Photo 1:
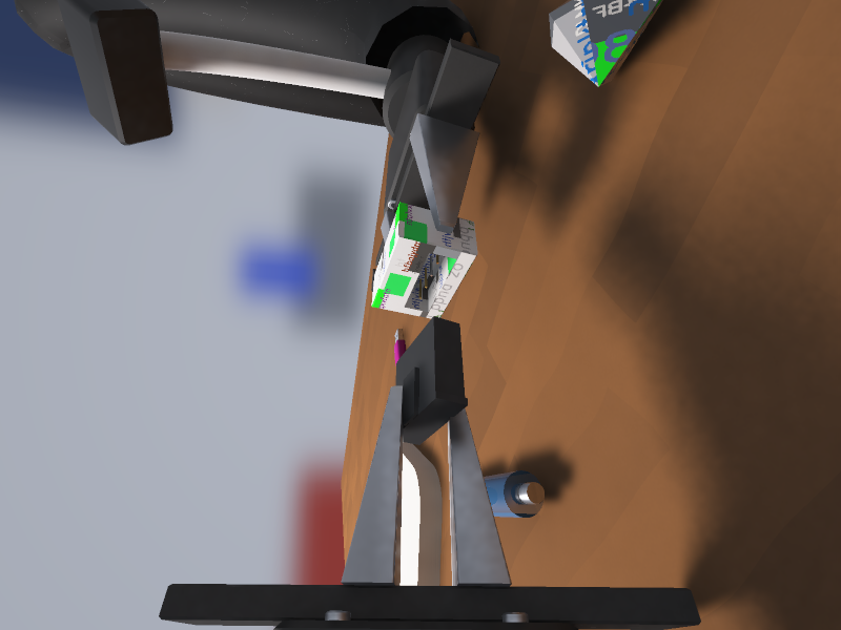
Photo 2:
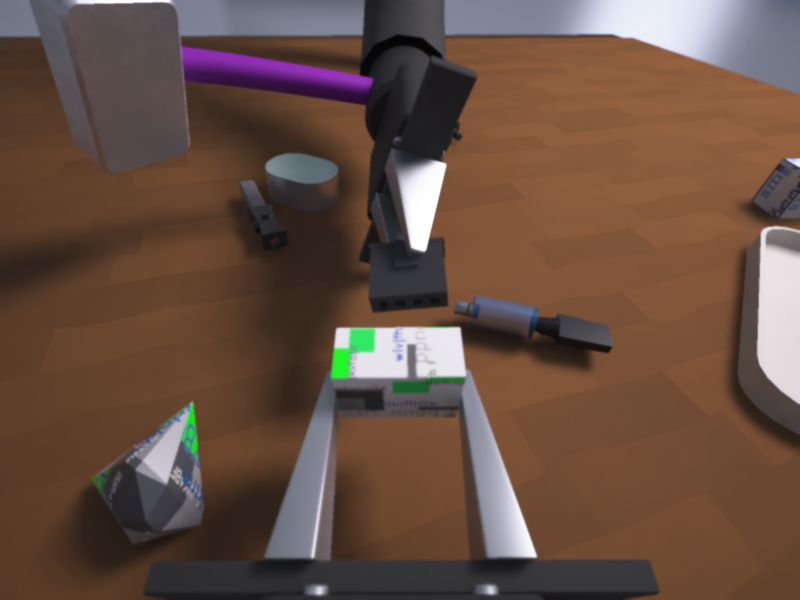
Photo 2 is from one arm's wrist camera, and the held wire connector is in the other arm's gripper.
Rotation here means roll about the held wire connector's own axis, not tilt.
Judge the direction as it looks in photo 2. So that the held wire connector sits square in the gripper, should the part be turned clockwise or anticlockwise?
clockwise
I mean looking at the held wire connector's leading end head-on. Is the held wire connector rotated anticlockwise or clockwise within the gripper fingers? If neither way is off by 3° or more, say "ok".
anticlockwise
